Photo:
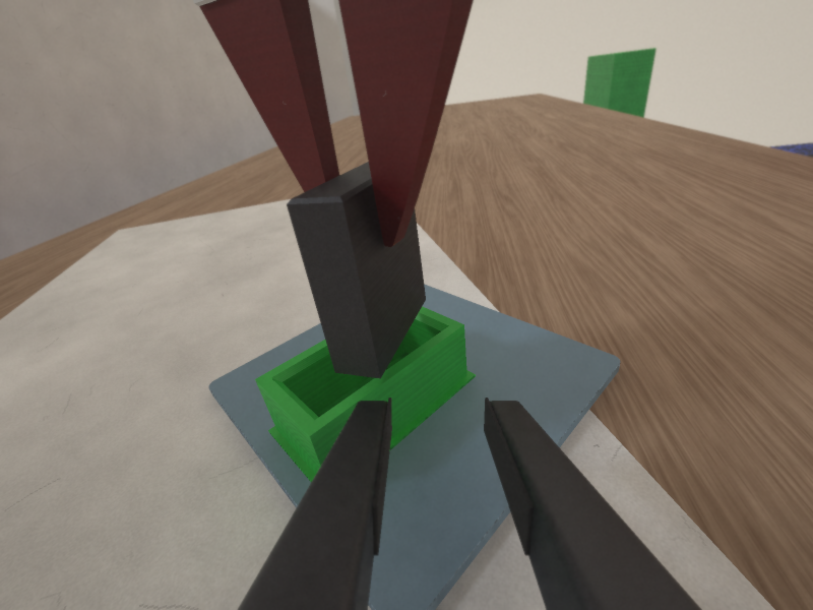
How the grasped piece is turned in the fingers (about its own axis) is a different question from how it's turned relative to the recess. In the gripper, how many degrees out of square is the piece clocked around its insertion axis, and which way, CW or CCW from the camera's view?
15° CCW
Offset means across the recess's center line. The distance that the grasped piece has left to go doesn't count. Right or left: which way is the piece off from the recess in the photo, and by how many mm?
Right, 7 mm
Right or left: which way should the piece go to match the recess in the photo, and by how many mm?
Left, 7 mm
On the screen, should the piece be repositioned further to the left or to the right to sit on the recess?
It should be repositioned further to the left.
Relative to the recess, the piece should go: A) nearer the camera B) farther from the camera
B
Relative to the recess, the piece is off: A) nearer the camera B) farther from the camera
A
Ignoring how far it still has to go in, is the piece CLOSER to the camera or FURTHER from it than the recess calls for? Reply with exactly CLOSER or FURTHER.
CLOSER
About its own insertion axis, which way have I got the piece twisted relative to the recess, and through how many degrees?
Counterclockwise, through 28 degrees.
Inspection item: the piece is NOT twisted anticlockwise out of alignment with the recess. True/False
False
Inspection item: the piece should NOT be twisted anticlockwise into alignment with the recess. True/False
True
